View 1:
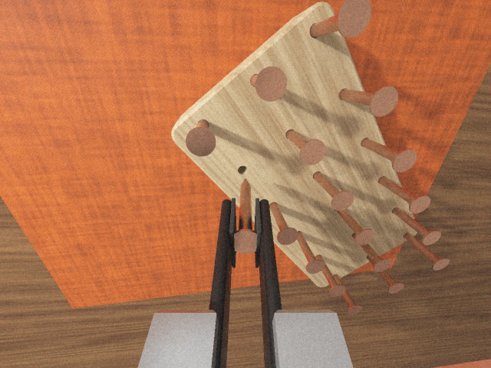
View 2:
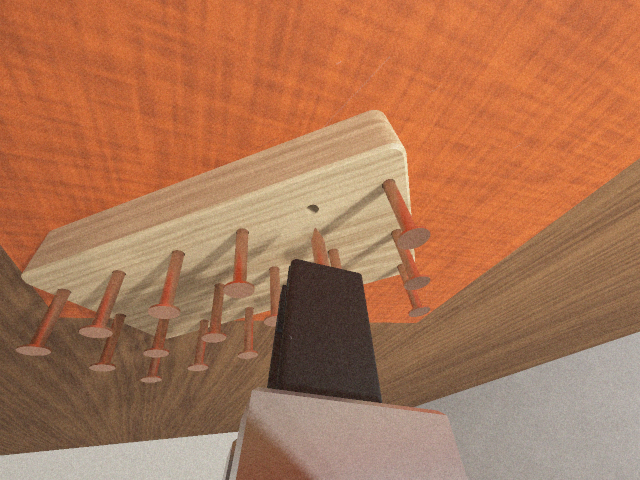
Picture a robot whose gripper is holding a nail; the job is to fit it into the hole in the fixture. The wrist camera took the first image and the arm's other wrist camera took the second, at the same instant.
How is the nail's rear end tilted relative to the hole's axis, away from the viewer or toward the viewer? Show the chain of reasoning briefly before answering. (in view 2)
If it were straight, the nail would be seen about 48° from end-on
It's seen about 40° from end-on
Its rear end leans 48 - 40 = 8° toward the viewer, so its tip points away from the viewer
So: toward
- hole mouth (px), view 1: [242, 170]
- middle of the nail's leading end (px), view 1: [245, 179]
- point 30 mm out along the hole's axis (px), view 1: [250, 196]
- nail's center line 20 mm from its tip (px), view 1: [245, 200]
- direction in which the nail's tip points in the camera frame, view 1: [0.00, -0.52, 0.85]
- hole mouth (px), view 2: [312, 209]
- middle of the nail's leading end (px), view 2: [315, 228]
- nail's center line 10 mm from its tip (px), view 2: [318, 244]
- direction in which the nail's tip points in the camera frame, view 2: [-0.13, -0.66, 0.74]
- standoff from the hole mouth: 11.4 mm
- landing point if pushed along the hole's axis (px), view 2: [312, 209]
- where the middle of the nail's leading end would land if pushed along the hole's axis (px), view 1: [242, 170]
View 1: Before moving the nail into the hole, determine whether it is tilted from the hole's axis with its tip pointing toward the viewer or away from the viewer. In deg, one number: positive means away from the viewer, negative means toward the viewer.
-1
